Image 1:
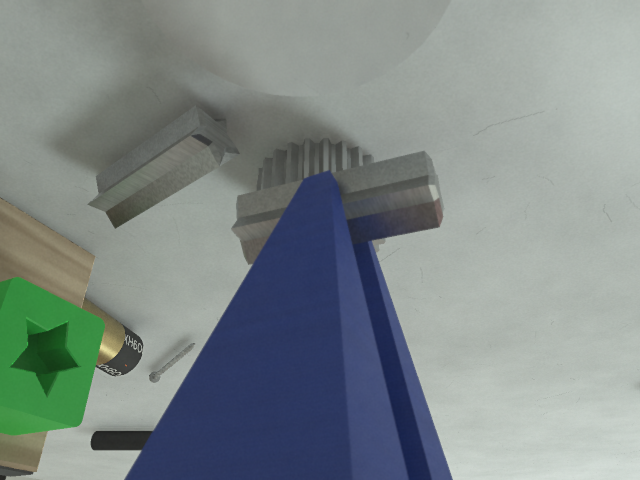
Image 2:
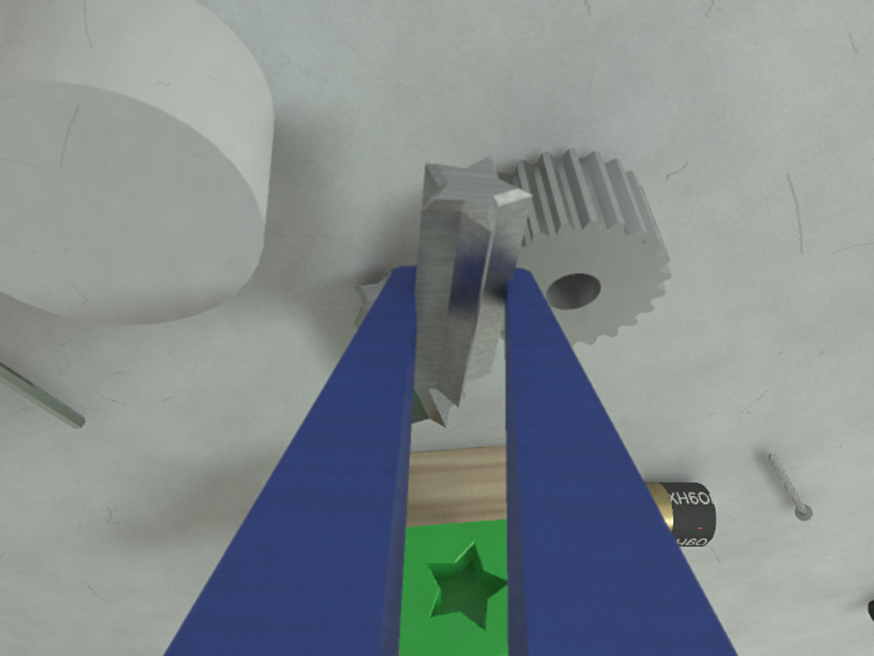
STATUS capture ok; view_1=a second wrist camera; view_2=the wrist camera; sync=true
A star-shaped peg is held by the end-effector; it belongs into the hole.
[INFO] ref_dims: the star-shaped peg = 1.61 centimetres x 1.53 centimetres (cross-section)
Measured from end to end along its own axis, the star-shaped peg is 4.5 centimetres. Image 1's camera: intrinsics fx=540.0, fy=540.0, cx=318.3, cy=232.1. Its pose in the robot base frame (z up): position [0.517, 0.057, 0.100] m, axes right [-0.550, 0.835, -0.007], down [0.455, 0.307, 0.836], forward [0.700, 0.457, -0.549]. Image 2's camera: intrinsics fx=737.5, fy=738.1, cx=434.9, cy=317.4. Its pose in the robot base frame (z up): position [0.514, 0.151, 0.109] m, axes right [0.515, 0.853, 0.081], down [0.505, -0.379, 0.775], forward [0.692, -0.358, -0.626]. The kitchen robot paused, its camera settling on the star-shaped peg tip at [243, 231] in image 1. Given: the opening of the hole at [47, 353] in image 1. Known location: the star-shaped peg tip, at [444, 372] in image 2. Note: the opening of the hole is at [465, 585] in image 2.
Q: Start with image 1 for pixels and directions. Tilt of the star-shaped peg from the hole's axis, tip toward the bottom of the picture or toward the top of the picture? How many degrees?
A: 3° up
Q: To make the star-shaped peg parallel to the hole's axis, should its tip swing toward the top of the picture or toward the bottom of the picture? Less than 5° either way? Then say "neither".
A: neither
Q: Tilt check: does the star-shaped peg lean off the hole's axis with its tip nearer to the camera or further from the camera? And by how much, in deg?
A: 4° nearer
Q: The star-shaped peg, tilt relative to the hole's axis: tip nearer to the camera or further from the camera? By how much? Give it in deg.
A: 4° nearer
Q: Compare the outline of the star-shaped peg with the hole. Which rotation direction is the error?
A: Clockwise
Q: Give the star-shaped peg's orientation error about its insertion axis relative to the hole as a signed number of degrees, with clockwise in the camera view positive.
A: 7°
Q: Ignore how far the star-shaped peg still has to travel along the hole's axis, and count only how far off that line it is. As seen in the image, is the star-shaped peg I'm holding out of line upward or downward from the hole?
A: upward
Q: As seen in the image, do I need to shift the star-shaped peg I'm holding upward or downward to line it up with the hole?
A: downward
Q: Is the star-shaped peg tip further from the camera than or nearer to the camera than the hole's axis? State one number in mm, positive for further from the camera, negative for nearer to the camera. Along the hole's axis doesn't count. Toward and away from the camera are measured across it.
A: 8.2
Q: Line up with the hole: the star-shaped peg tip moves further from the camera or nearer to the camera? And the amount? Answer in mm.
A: 8.2 mm nearer
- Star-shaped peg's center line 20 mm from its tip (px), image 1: [324, 213]
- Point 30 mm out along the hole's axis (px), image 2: [468, 534]
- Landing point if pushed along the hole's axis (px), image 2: [444, 510]
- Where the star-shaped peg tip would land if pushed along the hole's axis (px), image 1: [58, 283]
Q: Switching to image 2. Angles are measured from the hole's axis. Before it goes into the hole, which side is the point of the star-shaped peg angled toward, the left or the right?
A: It's angled toward the left.
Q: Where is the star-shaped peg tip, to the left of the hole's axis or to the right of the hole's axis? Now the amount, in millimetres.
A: 5.4 mm left
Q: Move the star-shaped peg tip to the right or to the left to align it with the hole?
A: Right
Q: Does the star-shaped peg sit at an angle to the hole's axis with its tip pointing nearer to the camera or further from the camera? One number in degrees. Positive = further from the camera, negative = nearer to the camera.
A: -1
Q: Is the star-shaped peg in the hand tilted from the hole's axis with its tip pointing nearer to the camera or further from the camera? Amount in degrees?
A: 1° nearer
